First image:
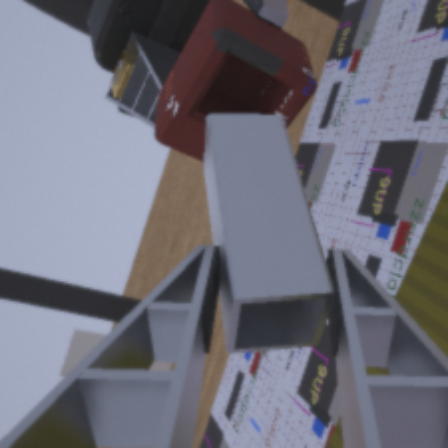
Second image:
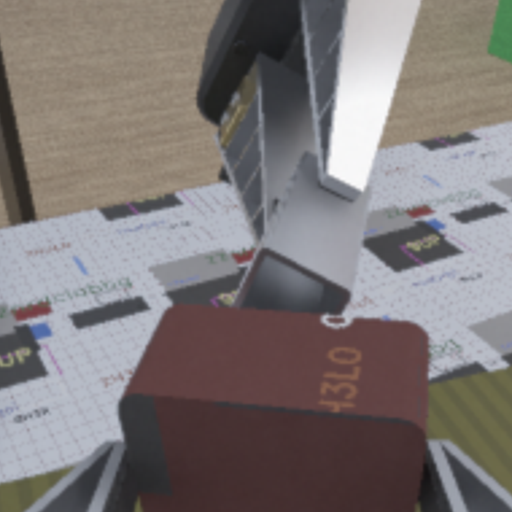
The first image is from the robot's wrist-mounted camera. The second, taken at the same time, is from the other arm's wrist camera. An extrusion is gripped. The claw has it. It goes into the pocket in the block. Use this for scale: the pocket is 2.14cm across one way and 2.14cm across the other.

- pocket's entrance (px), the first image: [244, 102]
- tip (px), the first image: [242, 145]
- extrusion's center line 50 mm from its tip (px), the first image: [273, 297]
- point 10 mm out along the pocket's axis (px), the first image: [246, 121]
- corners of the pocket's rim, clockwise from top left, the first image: [231, 56], [294, 91], [256, 142], [195, 113]
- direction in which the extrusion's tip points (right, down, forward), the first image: [-0.18, -0.74, 0.65]
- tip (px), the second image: [286, 309]
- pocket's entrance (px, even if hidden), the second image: [264, 387]
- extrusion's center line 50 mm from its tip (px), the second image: [318, 212]
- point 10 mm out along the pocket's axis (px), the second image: [274, 353]
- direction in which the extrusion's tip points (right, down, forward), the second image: [-0.17, 0.62, -0.77]
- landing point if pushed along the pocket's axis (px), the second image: [266, 380]
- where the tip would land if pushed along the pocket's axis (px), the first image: [238, 100]
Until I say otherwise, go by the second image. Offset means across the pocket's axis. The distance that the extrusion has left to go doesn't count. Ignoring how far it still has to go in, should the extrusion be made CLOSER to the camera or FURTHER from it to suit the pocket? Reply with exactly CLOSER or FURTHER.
FURTHER
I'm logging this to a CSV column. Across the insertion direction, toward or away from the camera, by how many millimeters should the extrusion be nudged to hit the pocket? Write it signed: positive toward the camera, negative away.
-1.8
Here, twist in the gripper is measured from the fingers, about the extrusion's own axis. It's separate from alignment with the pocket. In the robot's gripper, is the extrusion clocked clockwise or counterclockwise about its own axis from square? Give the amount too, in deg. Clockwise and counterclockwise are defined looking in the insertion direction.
clockwise, 6.5°
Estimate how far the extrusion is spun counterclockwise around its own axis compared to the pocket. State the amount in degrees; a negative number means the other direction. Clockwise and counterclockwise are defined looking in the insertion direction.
26.0
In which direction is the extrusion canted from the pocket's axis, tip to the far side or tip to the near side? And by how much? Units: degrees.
near side, 5.1°
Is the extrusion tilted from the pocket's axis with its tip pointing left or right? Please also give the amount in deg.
left, 1.2°
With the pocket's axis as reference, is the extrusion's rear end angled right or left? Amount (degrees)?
right, 1.2°
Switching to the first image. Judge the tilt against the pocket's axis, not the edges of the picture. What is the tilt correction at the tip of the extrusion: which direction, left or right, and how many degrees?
Right, 4.3°
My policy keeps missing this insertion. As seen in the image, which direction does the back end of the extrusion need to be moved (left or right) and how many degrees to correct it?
Left, 4.3 degrees
